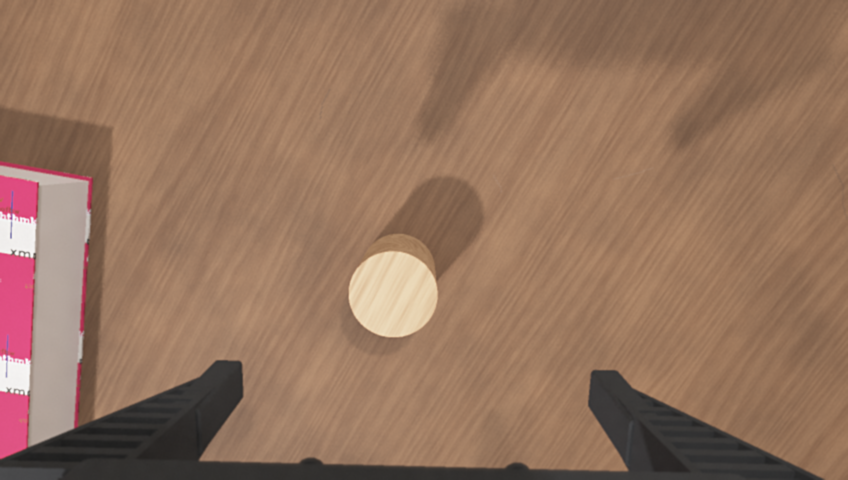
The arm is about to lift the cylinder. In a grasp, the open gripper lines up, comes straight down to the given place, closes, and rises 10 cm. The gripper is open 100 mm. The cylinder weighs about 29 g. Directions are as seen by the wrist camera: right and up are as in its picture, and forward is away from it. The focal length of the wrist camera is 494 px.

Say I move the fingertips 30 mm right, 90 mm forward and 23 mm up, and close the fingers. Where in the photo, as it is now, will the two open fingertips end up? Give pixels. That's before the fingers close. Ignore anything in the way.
(376, 277) and (588, 283)

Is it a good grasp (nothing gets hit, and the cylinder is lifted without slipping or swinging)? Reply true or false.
false

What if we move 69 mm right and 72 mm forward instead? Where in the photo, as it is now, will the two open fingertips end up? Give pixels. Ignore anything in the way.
(462, 332) and (691, 338)

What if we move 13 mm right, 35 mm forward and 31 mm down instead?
(315, 438) and (591, 445)
